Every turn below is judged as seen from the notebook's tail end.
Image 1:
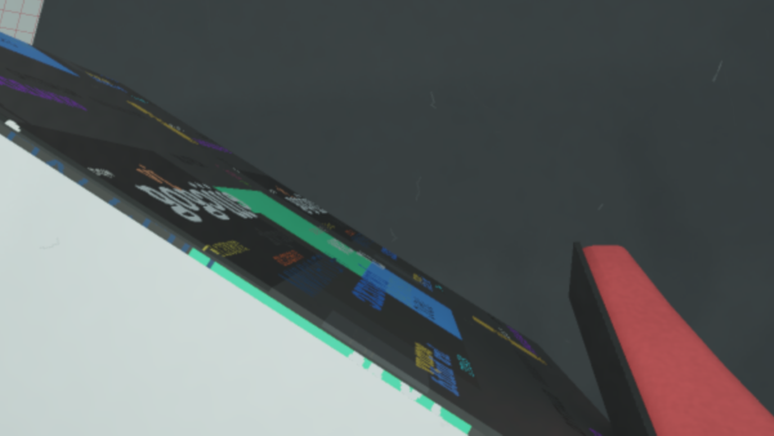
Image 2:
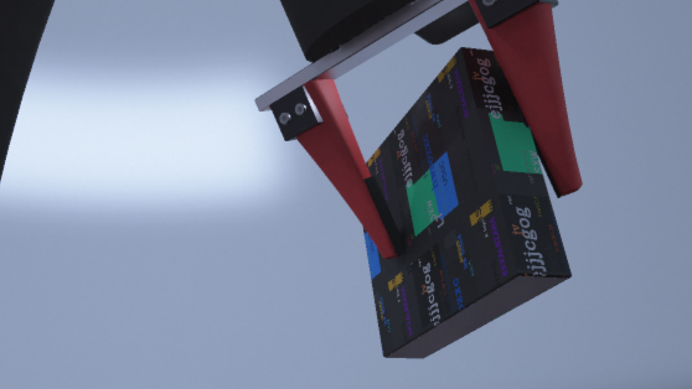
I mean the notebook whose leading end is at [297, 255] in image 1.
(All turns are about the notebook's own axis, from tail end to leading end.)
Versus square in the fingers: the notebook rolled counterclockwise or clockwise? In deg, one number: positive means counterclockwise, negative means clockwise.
-31
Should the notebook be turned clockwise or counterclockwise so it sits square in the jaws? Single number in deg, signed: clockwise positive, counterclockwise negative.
-31
